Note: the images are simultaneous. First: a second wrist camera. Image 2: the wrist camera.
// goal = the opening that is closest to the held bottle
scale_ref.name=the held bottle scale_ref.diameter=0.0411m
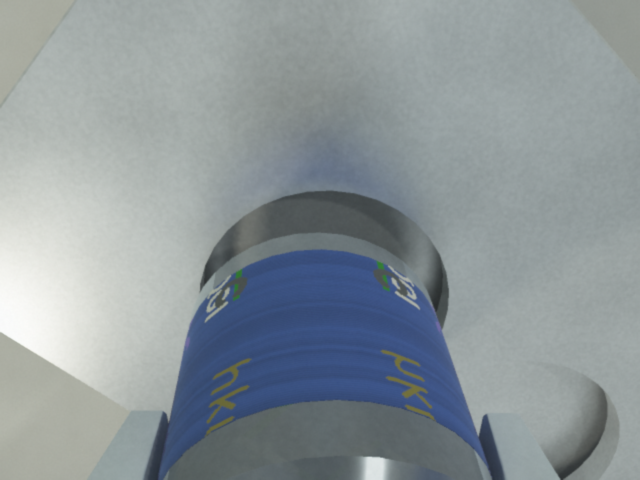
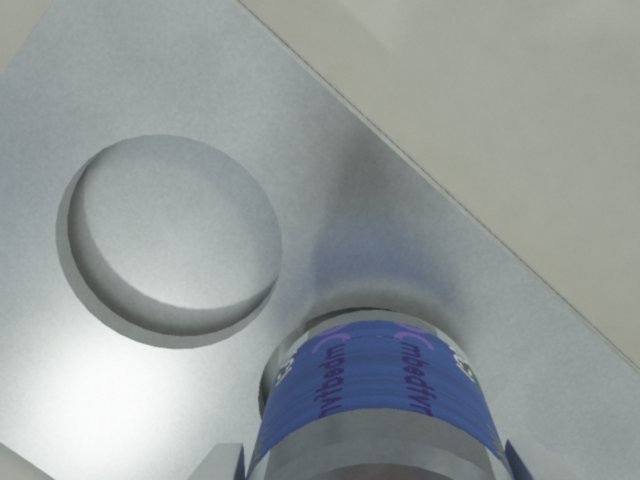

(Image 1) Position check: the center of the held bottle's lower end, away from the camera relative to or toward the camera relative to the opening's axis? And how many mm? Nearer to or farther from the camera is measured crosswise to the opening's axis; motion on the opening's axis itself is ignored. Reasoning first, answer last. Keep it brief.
Image 1: leading end at [312, 331], opening at [324, 305]
Image 2: leading end at [374, 403], opening at [363, 403]
Let g be the gap along the axis, d the offset away from image 1's camera, and s the offset to the right in image 1
s ≈ -2.1 mm
In image 1 it looks 4.3 mm out along the axis: 0.54 g + 0.84 d + 0.01 s = 4.3
In image 2 it looks 0.2 mm out along the axis: 0.55 g - 0.84 d - 0.03 s = 0.2
Solving: g = 4.1 mm, d = 2.5 mm
Answer: away, 2.5 mm
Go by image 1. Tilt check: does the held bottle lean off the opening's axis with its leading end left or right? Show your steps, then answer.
Leading end at [312, 331]
20 mm back along its center line: [318, 420]
If it were straight, that would be at [314, 414]
The difference has a component of 4.5 px right
At about 7.04 px/mm, that's 4.5 / 7.04 = 0.6 mm
Its back end leans asin(0.6 / 20) = 2° that way, so its leading end points left
Answer: left
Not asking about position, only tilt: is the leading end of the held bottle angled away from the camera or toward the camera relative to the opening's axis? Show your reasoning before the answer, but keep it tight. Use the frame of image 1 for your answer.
If it were straight, the held bottle would be seen about 35° from end-on
It's seen about 39° from end-on
Its back end leans 39 - 35 = 4° away from the camera, so its leading end points toward the camera
Answer: toward
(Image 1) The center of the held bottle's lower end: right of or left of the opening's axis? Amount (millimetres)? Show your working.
Leading end at [312, 331], opening at [324, 305]
Gap along the axis ≈ 4.1 mm
Pushed straight in, it lands at [312, 318]
Its miss has a component of 12.2 px left
Scale that way ≈ 5.74 px/mm
Offset = 12.2 / 5.74 = 2.1 mm
Answer: left, 2.1 mm
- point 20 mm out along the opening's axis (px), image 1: [327, 381]
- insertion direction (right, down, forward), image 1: [-0.02, -0.46, 0.89]
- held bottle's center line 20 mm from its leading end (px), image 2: [376, 464]
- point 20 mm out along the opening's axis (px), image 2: [367, 467]
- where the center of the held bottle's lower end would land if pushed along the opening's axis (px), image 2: [373, 391]
